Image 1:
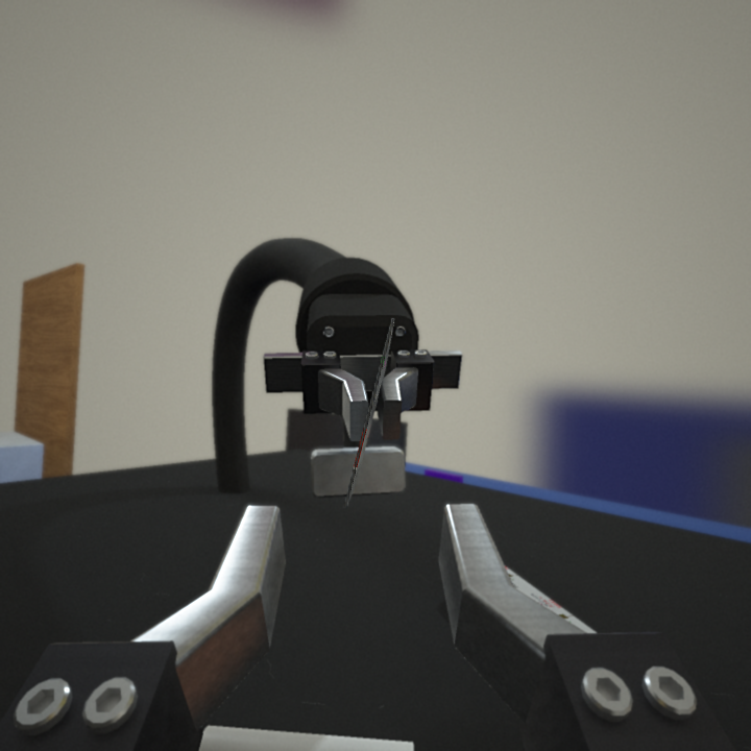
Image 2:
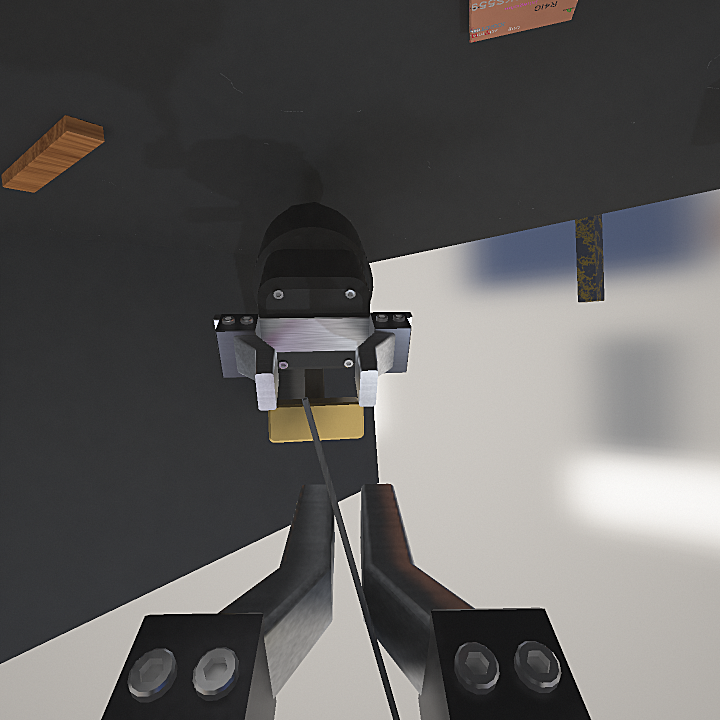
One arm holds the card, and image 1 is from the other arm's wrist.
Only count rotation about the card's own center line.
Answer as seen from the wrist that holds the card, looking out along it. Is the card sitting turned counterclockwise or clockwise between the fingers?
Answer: Counterclockwise
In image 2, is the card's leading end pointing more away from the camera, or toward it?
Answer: Away
